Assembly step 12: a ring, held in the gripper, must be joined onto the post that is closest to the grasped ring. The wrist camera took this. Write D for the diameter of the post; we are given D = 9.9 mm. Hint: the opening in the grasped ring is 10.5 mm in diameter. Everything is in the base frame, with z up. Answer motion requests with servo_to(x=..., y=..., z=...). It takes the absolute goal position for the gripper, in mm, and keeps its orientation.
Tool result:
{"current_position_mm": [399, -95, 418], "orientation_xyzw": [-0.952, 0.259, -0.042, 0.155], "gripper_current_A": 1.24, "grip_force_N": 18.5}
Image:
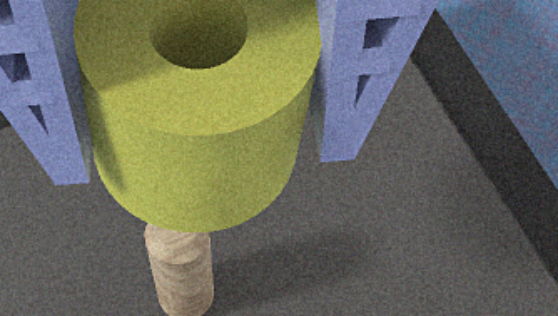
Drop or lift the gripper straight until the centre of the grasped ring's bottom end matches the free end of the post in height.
servo_to(x=399, y=-95, z=396)
